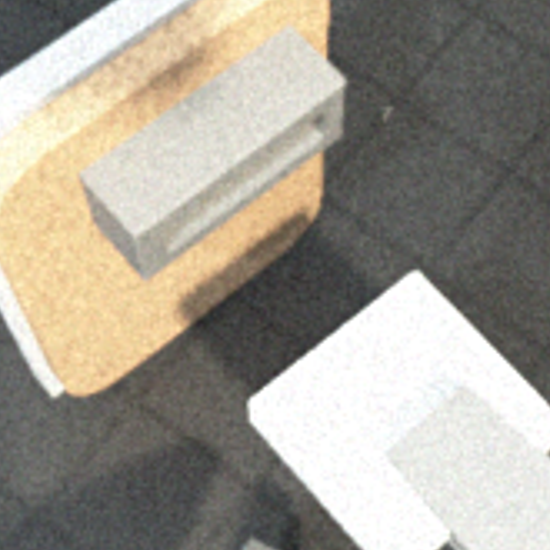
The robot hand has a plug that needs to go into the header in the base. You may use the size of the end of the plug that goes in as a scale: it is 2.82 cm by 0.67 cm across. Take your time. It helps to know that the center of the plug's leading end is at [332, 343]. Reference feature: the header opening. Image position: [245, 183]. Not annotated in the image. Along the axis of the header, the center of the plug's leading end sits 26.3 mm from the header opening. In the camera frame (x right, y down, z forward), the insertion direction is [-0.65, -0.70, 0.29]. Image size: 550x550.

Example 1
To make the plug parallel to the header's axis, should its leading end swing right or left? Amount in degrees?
0°
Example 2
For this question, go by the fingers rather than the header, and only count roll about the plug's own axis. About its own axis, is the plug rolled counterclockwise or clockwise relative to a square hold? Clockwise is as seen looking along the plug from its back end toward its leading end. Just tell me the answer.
clockwise
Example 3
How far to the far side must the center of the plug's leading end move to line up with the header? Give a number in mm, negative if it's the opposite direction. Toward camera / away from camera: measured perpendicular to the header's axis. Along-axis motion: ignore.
5
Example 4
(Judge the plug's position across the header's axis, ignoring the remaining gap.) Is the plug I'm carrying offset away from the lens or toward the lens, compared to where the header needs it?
It's offset toward the lens.
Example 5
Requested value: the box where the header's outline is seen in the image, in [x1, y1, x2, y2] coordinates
[160, 110, 325, 256]
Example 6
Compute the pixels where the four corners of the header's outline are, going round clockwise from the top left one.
[160, 233], [325, 110], [324, 137], [165, 256]
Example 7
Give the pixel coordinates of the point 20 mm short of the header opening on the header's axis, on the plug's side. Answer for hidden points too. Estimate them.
[341, 285]
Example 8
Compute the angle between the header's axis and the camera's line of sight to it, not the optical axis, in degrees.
68°
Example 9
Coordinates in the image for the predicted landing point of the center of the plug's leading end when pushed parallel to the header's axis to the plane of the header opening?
[203, 204]
